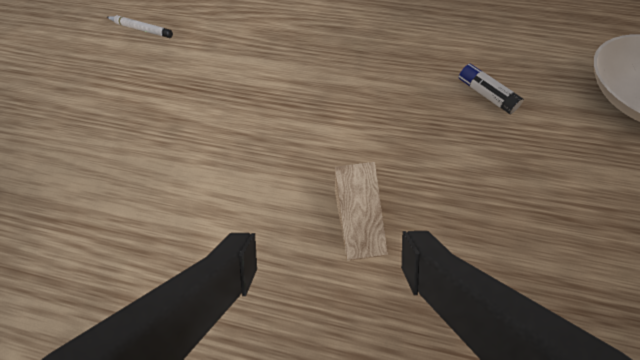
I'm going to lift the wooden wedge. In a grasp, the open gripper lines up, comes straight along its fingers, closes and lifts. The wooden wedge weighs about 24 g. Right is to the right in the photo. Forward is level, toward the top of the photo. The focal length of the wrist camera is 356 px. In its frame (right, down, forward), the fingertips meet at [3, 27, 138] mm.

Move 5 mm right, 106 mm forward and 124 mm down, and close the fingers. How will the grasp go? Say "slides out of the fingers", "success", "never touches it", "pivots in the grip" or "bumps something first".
bumps something first

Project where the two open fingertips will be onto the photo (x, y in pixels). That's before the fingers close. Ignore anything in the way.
[300, 187] and [366, 186]

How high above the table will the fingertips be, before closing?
10 mm
